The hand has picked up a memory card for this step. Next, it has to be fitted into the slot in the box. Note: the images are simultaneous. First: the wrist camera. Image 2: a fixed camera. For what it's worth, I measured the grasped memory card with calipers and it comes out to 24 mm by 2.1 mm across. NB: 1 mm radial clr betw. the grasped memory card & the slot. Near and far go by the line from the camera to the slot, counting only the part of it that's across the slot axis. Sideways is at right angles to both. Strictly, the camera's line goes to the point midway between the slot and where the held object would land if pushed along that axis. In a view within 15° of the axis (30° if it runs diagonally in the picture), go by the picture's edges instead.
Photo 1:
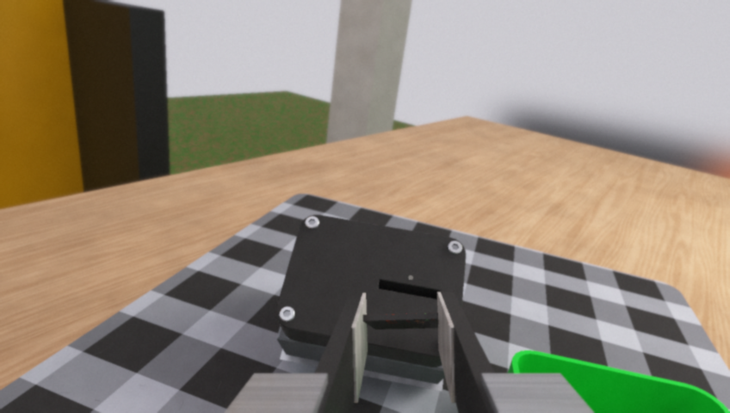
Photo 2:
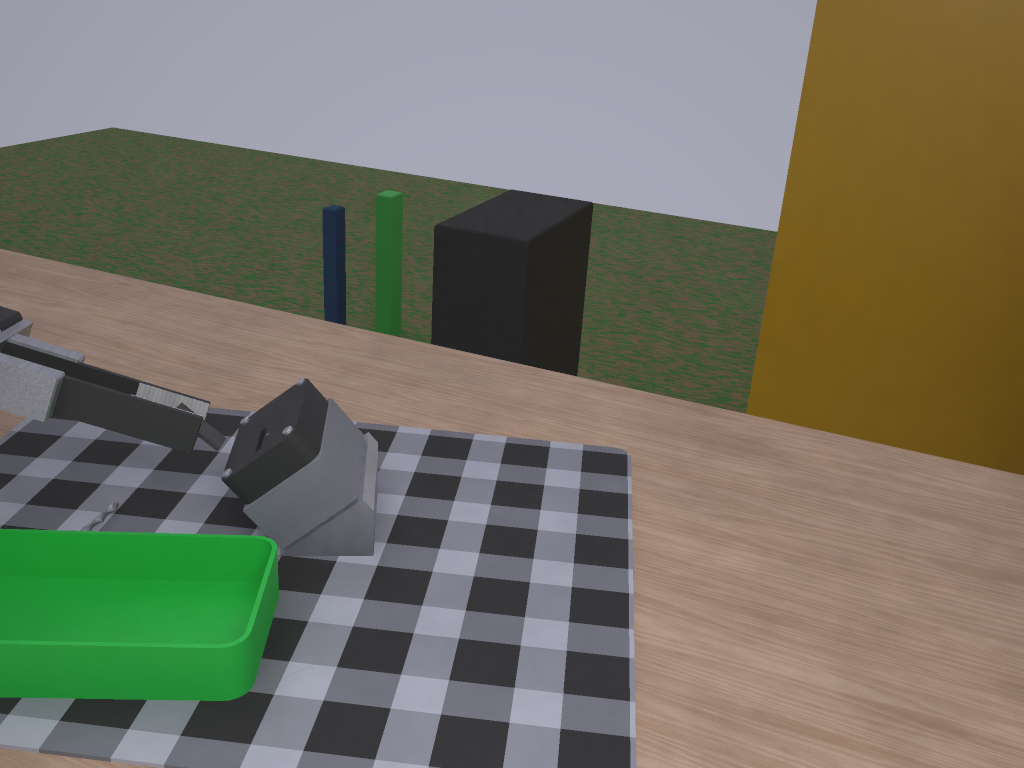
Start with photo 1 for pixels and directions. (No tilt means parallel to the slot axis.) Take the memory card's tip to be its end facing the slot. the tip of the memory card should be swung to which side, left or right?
left
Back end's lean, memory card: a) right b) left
b
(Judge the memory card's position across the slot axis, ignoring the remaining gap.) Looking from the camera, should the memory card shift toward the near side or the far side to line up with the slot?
Far side
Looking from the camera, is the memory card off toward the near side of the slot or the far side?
Near side
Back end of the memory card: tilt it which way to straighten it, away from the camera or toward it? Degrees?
Away from the camera, 13°
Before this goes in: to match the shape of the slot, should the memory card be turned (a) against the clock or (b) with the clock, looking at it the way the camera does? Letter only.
b
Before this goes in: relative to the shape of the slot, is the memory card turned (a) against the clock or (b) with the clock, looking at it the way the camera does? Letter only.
a
